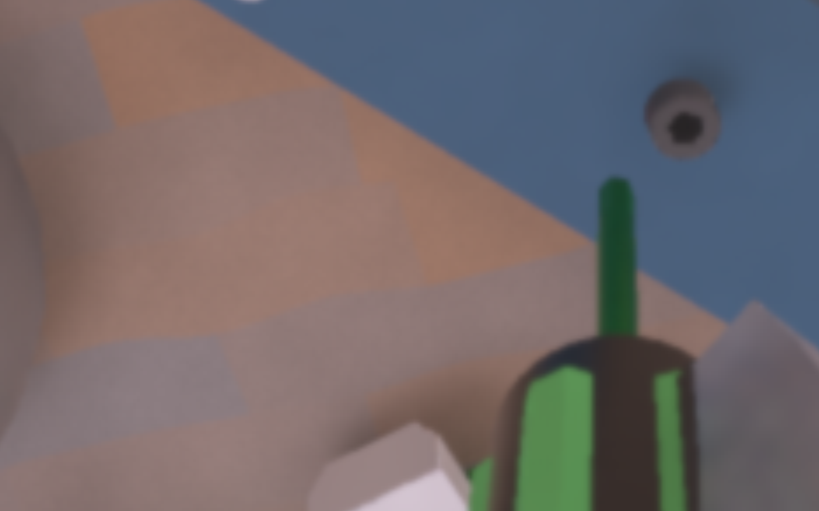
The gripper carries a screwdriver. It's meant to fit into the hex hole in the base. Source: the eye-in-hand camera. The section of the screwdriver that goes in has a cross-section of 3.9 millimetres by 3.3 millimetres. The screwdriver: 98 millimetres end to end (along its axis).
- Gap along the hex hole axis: 11.1 mm
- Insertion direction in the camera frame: [-0.14, -0.50, 0.85]
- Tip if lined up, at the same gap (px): (704, 173)
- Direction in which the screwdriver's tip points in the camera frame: [0.00, -0.39, 0.92]
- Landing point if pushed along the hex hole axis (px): (602, 145)
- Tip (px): (616, 191)
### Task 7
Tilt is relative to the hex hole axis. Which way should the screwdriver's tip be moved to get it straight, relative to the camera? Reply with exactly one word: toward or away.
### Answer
toward
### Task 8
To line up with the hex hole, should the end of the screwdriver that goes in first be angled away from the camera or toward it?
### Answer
toward
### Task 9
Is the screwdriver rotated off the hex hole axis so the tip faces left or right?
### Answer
Right
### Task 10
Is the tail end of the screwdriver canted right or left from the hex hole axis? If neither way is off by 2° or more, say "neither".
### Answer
Left
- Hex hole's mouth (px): (686, 128)
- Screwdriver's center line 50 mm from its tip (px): (618, 394)
